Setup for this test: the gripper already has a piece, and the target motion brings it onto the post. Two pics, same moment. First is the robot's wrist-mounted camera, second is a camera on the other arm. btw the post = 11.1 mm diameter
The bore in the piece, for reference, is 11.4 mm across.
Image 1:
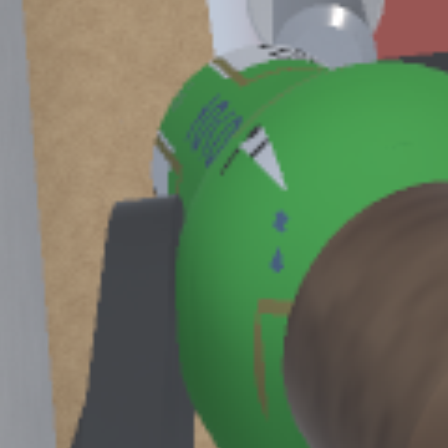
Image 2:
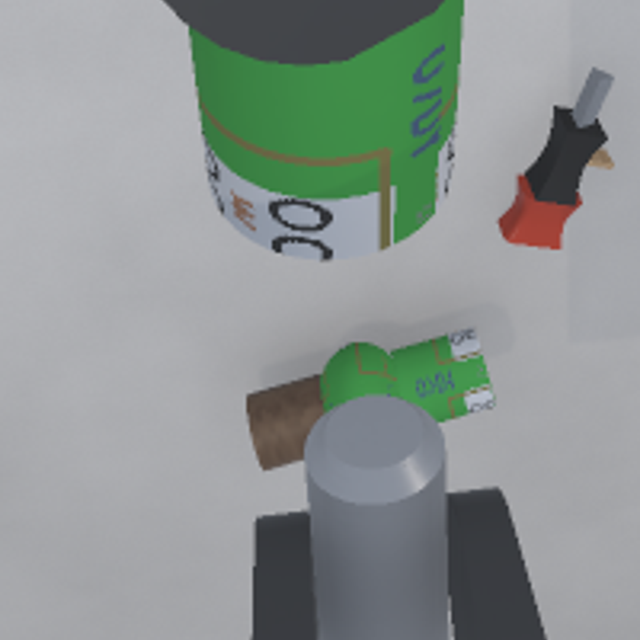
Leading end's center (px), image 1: (257, 153)
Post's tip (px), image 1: (325, 63)
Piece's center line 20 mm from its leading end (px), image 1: (329, 228)
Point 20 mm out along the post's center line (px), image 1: (333, 122)
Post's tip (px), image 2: (374, 430)
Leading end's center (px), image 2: (331, 163)
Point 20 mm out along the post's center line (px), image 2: (363, 211)
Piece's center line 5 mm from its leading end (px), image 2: (329, 117)
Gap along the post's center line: 20.1 mm
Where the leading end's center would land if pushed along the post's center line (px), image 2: (343, 371)
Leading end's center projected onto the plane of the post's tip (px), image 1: (260, 89)

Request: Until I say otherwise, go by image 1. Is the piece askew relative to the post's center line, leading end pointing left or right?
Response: Left

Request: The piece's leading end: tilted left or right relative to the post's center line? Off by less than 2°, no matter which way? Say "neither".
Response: Left

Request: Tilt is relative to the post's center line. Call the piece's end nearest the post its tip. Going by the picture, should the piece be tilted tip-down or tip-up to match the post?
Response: tip-up

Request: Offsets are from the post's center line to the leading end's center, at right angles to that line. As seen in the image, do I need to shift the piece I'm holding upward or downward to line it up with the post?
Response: upward

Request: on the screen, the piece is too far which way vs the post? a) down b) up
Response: a

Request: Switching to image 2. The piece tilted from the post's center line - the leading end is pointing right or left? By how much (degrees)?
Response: 1° left

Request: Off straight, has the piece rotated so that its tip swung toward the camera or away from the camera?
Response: Away from the camera

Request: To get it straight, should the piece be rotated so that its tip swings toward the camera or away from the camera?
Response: Toward the camera
